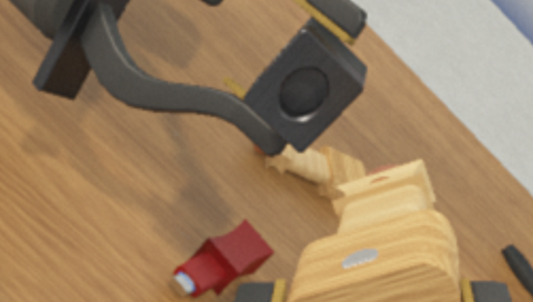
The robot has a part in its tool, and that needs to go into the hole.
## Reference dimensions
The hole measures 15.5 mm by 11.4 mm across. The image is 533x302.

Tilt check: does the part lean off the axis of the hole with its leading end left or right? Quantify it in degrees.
right, 1°
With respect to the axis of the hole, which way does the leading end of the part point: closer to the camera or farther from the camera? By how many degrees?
closer, 1°
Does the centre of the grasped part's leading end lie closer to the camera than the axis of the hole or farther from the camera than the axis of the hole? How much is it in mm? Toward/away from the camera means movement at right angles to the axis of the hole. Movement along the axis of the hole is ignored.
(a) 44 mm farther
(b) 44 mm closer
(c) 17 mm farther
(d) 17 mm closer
c
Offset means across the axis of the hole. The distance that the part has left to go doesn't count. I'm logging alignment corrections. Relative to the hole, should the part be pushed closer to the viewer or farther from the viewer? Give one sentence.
It should be pushed closer to the viewer.
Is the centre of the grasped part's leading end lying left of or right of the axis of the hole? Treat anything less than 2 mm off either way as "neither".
right
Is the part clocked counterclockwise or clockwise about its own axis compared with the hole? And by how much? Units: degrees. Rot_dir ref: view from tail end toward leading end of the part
clockwise, 26°
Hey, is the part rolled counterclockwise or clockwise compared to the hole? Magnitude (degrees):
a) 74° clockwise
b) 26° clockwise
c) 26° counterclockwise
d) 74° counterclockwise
b
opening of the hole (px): x=302, y=94
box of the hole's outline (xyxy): [278, 69, 326, 118]
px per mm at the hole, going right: 3.6
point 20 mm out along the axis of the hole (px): x=293, y=113
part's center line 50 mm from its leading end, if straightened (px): x=383, y=260
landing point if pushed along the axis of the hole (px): x=387, y=175
